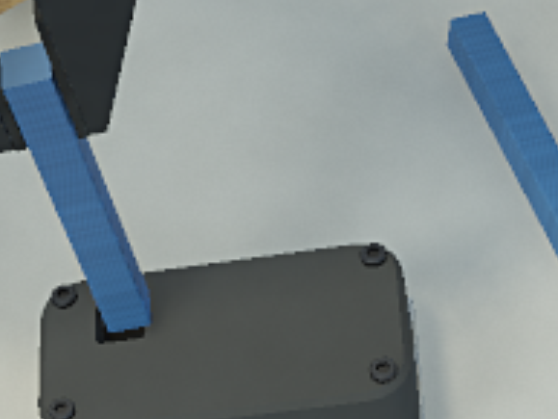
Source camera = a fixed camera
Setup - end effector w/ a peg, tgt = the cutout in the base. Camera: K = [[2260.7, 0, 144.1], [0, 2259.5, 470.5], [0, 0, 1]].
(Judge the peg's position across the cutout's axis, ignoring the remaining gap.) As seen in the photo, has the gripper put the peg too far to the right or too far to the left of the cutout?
It has put it too far to the right.
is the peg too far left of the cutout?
no
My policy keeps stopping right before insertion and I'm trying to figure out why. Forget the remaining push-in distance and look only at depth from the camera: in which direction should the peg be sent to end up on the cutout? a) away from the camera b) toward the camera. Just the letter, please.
a
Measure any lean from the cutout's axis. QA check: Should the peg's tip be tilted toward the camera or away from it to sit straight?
The tip should be tilted 2° toward the camera.
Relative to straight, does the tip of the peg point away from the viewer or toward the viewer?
away
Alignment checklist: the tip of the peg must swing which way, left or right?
left
